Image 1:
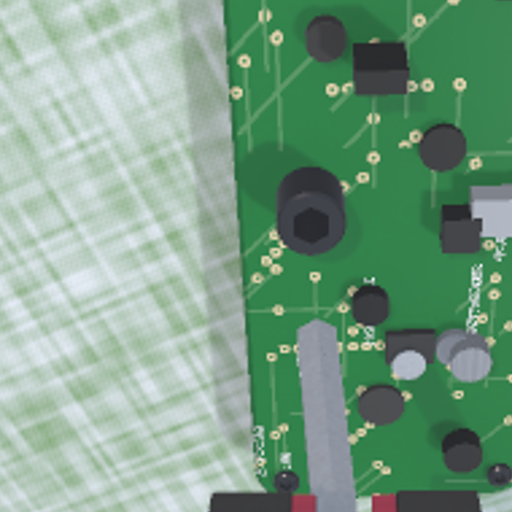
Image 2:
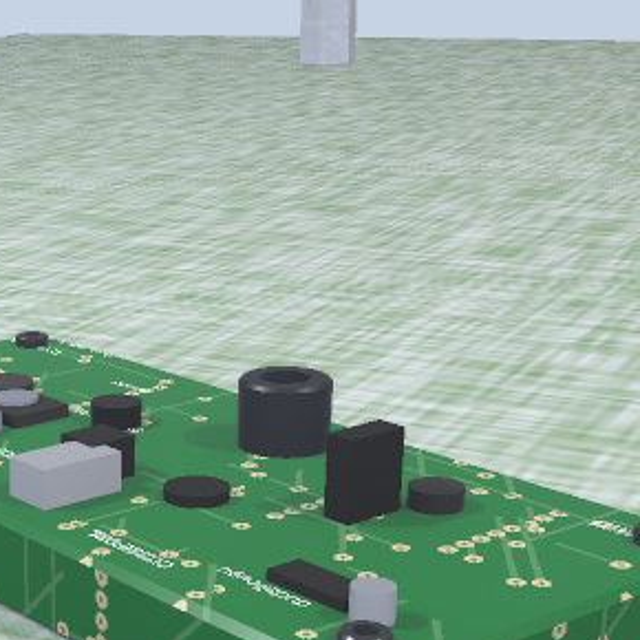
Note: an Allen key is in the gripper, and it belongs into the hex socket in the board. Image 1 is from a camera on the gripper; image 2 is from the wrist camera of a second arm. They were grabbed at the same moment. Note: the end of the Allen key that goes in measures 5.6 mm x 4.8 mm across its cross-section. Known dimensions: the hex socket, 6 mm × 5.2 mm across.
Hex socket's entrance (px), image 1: x=311, y=225
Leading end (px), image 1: x=316, y=336
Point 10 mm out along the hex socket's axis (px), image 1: x=312, y=264
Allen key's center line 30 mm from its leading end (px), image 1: x=332, y=495
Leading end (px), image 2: x=327, y=64
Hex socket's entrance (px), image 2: x=285, y=377
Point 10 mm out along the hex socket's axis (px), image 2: x=289, y=286
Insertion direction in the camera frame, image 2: [0.04, 0.94, 0.35]
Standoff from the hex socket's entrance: 33.2 mm
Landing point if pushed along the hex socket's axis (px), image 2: x=313, y=385
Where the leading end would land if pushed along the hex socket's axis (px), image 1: x=311, y=198

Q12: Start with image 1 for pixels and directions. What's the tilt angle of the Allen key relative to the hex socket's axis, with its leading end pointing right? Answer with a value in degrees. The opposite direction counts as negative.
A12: -2

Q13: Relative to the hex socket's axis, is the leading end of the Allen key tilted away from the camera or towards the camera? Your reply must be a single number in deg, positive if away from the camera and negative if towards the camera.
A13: 0

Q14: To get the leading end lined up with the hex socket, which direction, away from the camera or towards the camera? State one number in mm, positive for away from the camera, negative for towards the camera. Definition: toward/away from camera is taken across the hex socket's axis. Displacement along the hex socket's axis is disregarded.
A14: +4.3
